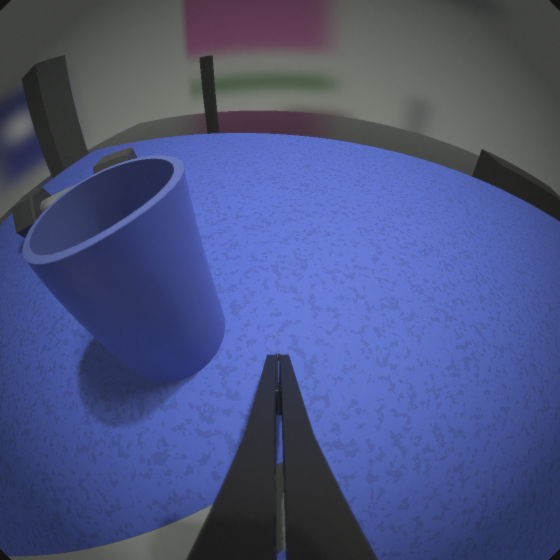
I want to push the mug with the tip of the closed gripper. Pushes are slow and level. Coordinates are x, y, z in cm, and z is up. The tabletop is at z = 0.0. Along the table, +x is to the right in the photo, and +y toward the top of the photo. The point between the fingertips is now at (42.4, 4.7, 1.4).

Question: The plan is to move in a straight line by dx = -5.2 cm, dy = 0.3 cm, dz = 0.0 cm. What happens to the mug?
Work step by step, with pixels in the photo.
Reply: The push goes from (278, 364) to (172, 354).
In the photo, it goes mostly left.
The center of mass is at (144, 276). Projected to the push's height, it's at (162, 306).
The push's line passes below the center of mass.
Pushing left, below the center of mass, turns it clockwise.
Answer: It slides, and turns clockwise by about 20° (seen from above).

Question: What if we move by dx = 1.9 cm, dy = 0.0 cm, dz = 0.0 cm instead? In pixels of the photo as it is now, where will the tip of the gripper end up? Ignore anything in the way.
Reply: (319, 364)

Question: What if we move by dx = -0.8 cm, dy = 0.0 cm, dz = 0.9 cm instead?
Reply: (259, 357)
